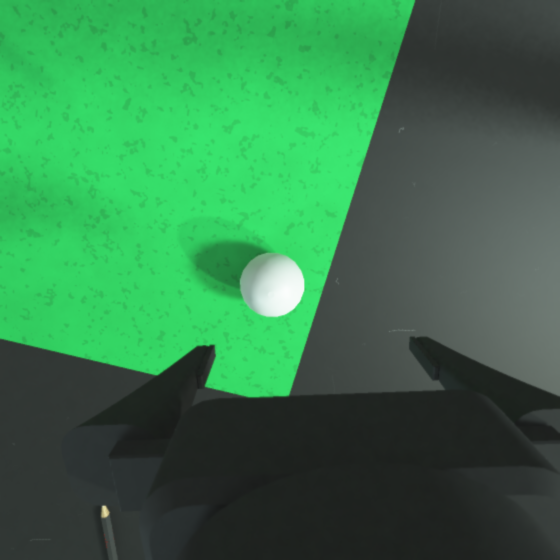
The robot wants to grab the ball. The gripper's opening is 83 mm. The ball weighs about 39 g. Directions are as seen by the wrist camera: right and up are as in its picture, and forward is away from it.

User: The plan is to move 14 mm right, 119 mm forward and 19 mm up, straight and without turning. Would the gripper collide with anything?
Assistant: Yes.
